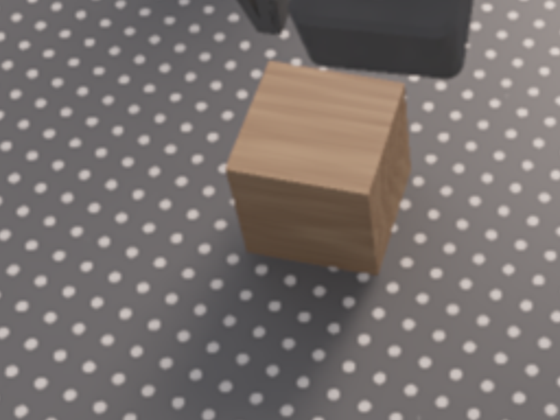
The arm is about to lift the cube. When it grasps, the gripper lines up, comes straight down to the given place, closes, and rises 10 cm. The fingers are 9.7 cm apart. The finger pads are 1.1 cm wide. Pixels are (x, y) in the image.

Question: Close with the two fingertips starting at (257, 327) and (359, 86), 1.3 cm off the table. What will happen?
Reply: It's held firmly, and lifts cleanly.
